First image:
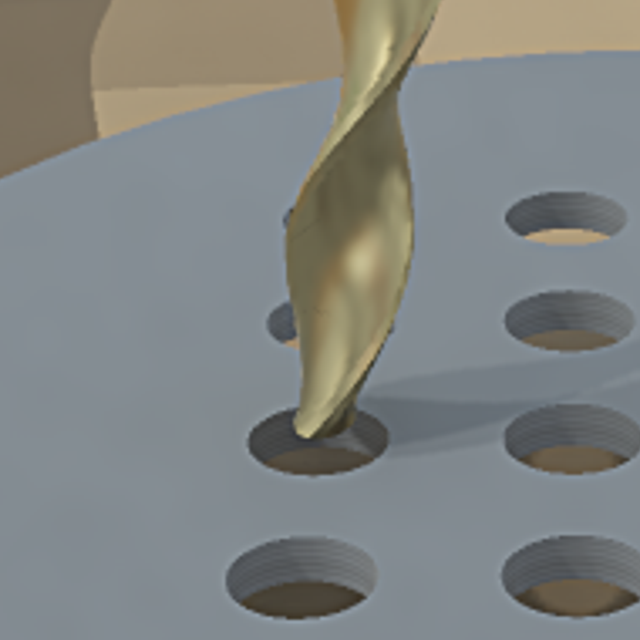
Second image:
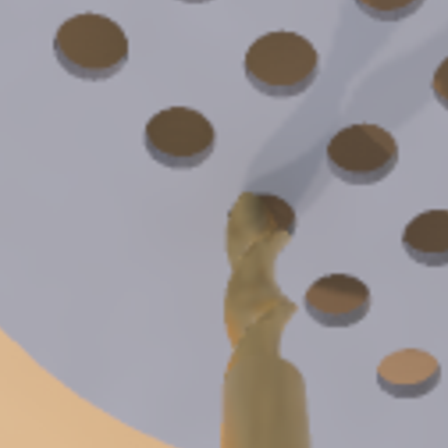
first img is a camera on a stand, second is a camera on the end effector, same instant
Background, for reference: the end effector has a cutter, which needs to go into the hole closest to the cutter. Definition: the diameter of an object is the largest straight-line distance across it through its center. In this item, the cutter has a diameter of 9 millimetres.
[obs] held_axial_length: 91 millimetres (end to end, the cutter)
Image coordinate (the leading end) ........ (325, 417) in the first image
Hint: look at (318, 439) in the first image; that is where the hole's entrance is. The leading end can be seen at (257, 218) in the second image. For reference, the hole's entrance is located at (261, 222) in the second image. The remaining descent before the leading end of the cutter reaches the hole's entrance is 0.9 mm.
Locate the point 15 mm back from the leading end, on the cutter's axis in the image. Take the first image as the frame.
(353, 214)
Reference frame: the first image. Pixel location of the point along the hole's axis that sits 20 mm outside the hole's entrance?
(310, 179)
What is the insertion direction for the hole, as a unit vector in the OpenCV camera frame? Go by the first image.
[0.00, 0.94, 0.35]
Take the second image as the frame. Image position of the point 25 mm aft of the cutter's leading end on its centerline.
(260, 291)
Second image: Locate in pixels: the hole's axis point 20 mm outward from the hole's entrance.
(261, 307)
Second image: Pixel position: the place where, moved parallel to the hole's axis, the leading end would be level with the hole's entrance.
(257, 214)
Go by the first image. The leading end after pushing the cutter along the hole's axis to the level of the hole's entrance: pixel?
(325, 429)
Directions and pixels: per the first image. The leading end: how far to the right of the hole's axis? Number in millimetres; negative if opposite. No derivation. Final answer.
+0.5
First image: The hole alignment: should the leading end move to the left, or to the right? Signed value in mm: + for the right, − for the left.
-0.5
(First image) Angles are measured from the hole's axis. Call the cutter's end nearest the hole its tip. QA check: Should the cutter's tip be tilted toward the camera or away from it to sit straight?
The tip should be tilted 8° away from the camera.
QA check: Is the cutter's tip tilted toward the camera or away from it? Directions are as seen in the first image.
The tip is tilted 8° toward the camera.
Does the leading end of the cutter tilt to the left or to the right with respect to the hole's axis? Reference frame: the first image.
Left
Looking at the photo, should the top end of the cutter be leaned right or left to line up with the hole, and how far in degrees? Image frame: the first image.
Left, 9°
